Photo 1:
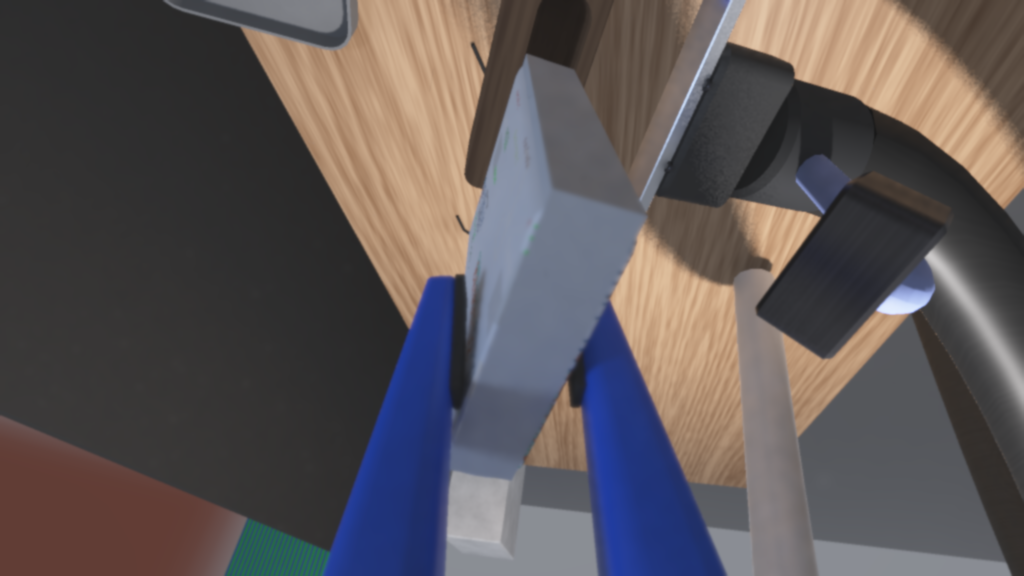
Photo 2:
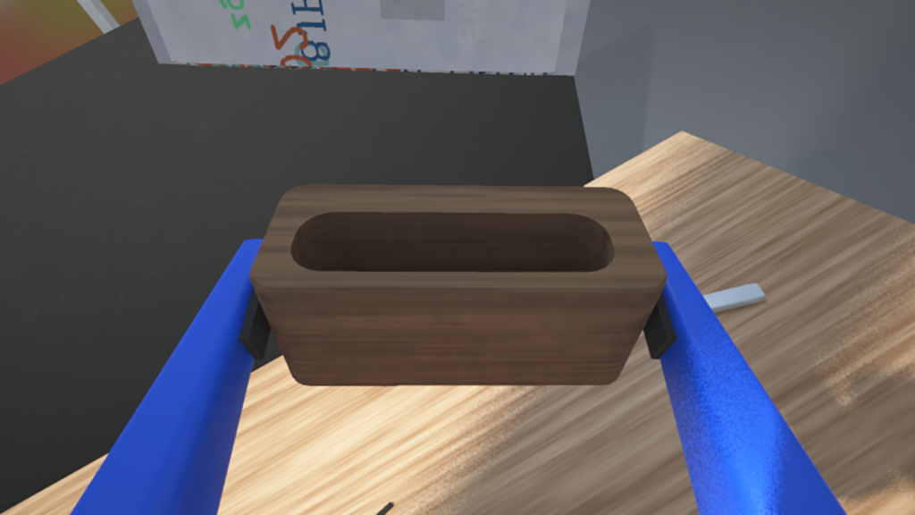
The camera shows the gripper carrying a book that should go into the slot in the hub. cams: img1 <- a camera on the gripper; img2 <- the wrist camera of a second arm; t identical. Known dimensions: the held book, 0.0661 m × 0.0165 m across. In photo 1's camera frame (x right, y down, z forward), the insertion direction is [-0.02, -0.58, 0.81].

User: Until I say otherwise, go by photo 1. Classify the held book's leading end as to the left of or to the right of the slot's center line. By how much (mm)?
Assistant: left, 11.7 mm

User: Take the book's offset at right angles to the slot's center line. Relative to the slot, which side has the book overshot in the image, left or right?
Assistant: Left

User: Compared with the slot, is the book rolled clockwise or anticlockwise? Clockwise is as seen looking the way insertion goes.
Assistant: clockwise

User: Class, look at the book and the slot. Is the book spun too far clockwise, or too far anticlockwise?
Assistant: clockwise

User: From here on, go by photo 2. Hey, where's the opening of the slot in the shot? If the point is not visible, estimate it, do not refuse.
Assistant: (454, 240)

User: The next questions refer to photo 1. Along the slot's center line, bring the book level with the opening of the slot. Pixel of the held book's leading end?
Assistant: (513, 130)

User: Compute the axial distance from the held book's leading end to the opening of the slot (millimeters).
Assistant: 36.8 mm

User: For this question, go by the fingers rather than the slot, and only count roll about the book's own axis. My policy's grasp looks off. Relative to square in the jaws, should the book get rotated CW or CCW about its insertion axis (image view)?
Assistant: CCW

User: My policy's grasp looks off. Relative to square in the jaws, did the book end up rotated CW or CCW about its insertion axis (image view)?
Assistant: CW

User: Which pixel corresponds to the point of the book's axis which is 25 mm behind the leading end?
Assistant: (517, 202)

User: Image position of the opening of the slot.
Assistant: (540, 96)

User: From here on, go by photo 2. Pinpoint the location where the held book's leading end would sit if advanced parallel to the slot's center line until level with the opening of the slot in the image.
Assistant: (389, 220)

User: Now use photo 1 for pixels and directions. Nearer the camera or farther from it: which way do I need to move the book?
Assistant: Nearer the camera.

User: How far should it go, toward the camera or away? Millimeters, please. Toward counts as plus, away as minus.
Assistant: +10.7 mm

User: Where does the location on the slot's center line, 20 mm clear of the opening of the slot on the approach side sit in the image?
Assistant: (544, 113)

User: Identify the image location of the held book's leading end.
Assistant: (515, 168)

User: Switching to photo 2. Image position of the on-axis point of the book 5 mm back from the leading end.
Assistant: (367, 19)

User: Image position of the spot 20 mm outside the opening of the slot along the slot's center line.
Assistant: (455, 159)

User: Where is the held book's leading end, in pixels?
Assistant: (370, 51)
